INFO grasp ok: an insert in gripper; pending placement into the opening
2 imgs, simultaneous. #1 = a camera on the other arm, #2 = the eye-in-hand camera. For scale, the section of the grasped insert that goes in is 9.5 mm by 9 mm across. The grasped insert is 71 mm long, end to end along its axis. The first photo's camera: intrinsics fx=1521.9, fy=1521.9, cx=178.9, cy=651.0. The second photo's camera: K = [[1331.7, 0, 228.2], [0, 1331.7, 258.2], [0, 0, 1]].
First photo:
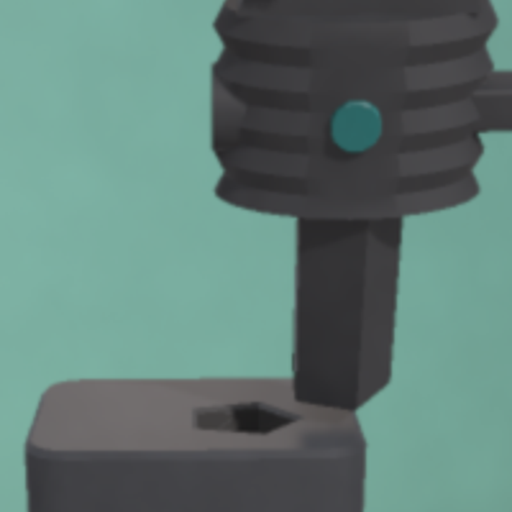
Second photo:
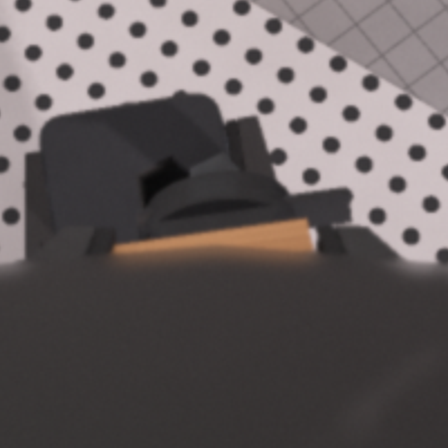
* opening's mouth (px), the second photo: [166, 190]
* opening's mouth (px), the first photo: [242, 417]
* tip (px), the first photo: [336, 385]
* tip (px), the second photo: [217, 181]
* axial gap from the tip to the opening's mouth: 3.0 mm

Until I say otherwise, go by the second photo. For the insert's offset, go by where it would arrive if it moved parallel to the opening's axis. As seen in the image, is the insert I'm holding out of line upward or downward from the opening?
upward

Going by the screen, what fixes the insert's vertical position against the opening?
Bring it lower
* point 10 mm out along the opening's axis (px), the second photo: [162, 187]

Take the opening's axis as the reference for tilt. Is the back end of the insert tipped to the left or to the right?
right

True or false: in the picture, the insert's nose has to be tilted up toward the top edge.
False

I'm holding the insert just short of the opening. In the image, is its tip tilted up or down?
Up
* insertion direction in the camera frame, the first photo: [0.01, 0.91, 0.42]
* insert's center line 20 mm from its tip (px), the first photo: [347, 178]
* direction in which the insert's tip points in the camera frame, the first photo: [0.02, 0.76, 0.65]
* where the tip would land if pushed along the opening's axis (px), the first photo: [335, 417]
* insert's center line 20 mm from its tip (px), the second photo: [218, 211]
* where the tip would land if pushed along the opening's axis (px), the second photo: [218, 181]
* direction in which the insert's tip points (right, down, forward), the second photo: [-0.01, -0.28, 0.96]

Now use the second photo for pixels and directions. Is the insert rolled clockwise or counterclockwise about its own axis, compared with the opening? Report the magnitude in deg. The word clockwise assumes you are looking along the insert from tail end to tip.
1° clockwise
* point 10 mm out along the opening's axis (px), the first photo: [243, 310]
